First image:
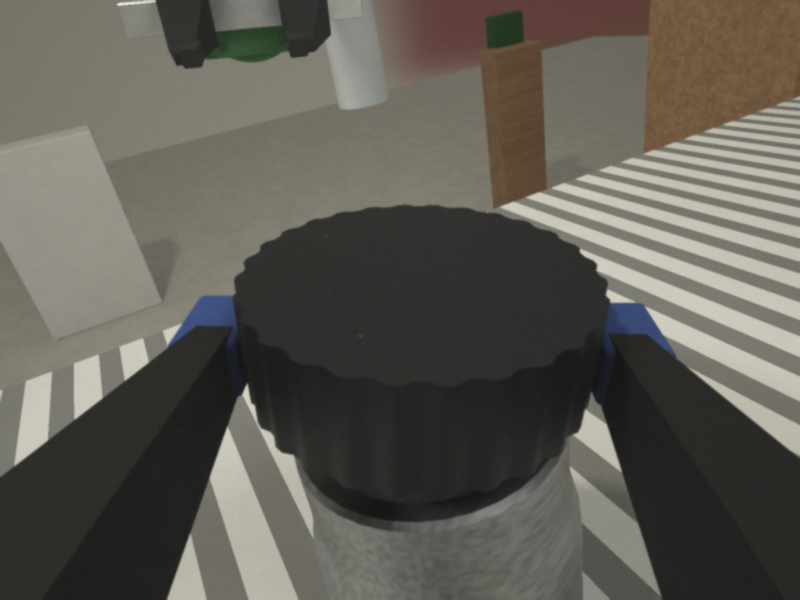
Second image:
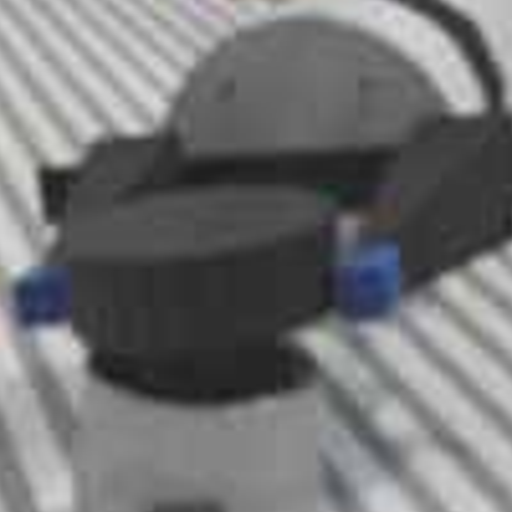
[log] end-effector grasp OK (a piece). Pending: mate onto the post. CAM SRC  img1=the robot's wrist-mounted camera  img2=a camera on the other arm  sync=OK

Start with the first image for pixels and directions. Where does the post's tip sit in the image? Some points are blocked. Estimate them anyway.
(426, 412)

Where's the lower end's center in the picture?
(417, 366)

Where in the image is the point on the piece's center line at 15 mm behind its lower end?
(419, 286)

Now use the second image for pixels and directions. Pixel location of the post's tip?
(202, 360)

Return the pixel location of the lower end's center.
(204, 310)

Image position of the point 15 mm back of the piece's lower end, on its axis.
(196, 234)

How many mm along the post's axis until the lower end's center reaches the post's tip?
10.2 mm

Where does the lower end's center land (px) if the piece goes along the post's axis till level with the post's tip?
(202, 359)

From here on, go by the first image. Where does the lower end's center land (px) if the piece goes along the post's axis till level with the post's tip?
(426, 413)

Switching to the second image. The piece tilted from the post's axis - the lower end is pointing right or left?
Right

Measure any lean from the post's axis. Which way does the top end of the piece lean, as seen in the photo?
Left

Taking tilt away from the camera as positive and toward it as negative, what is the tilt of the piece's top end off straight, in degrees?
+3°

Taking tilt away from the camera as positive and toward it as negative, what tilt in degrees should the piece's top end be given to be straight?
-3°

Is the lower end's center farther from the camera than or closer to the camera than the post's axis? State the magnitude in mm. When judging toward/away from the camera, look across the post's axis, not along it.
Farther, 0.2 mm

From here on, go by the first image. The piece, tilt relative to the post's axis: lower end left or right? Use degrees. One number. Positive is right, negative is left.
-9

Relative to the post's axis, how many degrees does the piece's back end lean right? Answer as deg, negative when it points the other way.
9

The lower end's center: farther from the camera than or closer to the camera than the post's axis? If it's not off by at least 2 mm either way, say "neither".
neither
